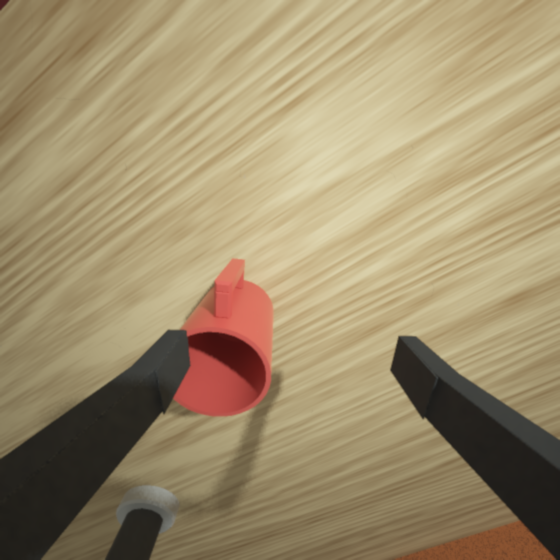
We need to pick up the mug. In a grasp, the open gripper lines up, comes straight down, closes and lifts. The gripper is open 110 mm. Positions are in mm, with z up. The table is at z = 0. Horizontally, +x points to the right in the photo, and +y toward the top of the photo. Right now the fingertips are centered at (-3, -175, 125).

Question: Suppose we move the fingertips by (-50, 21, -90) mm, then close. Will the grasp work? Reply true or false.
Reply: true
